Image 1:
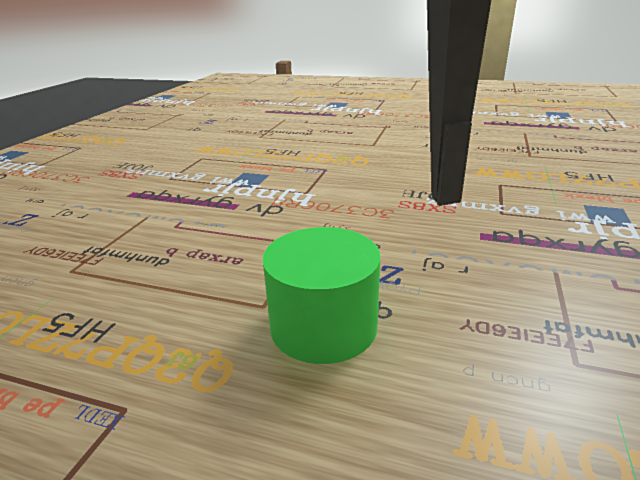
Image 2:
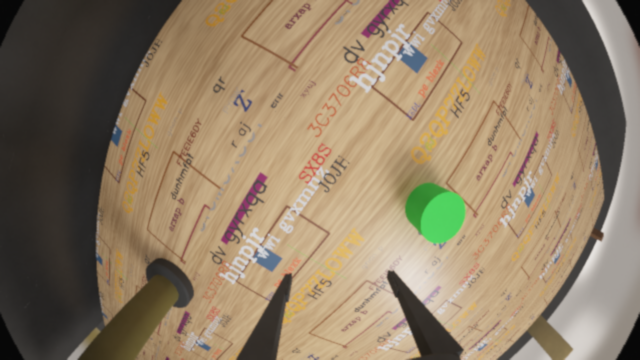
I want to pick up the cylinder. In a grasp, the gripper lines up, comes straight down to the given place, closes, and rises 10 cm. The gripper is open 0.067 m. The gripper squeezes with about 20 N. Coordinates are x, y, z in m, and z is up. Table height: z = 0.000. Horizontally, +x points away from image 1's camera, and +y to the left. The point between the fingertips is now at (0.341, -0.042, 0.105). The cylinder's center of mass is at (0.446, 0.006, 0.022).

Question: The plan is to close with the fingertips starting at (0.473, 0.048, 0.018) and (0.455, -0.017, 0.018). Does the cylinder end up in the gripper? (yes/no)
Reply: no
